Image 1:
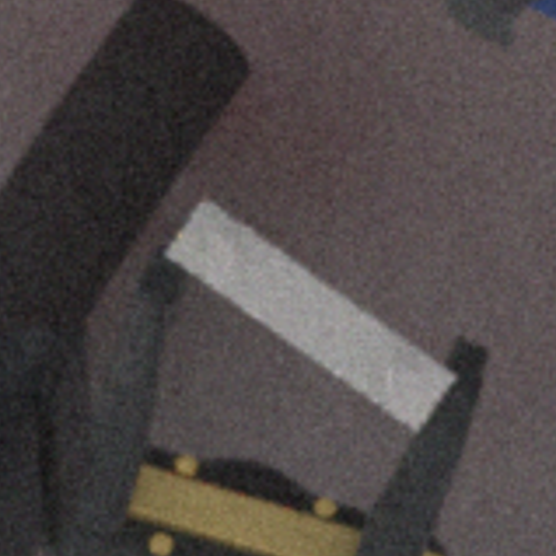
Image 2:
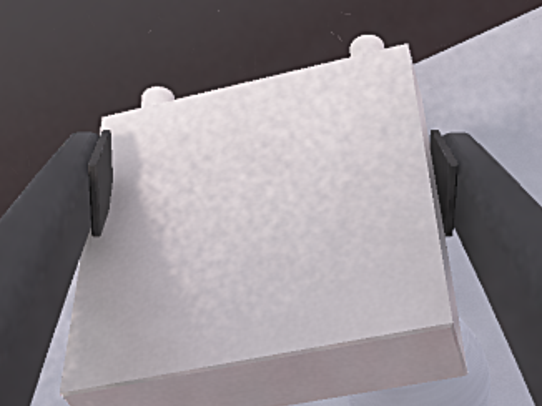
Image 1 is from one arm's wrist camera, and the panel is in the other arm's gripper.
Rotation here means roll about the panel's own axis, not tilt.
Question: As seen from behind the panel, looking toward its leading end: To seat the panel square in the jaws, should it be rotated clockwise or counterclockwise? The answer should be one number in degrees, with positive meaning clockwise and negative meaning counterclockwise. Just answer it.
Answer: 17.8
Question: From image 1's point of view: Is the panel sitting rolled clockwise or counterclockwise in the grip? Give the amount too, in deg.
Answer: 17.8° clockwise
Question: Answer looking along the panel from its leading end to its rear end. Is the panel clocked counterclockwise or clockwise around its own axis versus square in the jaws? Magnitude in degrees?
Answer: 17.8° clockwise
